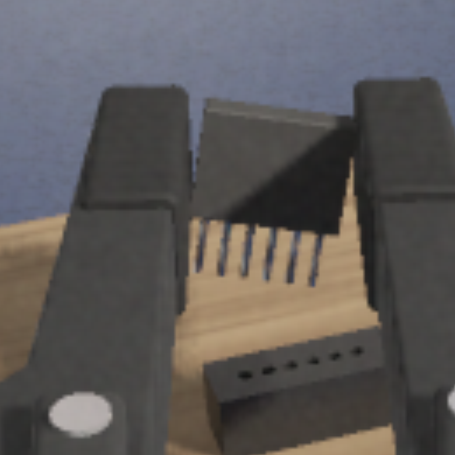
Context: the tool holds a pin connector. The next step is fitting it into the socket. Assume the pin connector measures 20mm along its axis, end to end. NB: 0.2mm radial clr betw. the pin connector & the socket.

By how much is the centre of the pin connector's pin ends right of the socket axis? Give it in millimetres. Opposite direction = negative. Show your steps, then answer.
Lower end at (254, 278), socket at (301, 362)
Gap along the axis ≈ 8.3 mm
Pushed straight in, it lands at (260, 341)
Its miss has a component of 38.9 px left
Scale that way ≈ 8.97 px/mm
Offset = 38.9 / 8.97 = 4.3 mm
=> -4.3
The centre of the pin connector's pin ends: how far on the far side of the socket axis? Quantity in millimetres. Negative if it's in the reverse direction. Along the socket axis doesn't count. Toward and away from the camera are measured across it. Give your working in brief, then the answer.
Lower end at (254, 278), socket at (301, 362)
Gap along the axis ≈ 8.3 mm
Pushed straight in, it lands at (260, 341)
Its miss has a component of 24.4 px farther from the camera
Scale that way ≈ 4.98 px/mm
Offset = 24.4 / 4.98 = 4.9 mm
=> 4.9
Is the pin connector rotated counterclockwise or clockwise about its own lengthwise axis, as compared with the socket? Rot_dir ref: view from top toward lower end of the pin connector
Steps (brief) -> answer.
Across its lower end, its midline runs from (194, 270) to (314, 285)
Matched to the socket, that would run from (196, 278) to (311, 277)
So it's rolled about 15° clockwise
=> Clockwise
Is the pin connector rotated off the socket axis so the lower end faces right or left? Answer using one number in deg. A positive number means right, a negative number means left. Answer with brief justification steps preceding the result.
Lower end at (254, 278)
10 mm back along its center line: (267, 196)
If it were straight, that would be at (247, 198)
The difference has a component of 20.1 px right
At about 9.26 px/mm, that's 20.1 / 9.26 = 2.2 mm
Its top leans asin(2.2 / 10) = 13° that way, so its lower end points left
=> -13
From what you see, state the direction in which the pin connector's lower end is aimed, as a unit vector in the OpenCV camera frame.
[-0.14, 0.91, 0.39]
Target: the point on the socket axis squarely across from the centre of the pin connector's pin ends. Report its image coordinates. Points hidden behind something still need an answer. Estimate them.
(296, 297)
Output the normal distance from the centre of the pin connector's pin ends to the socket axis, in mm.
6.5 mm
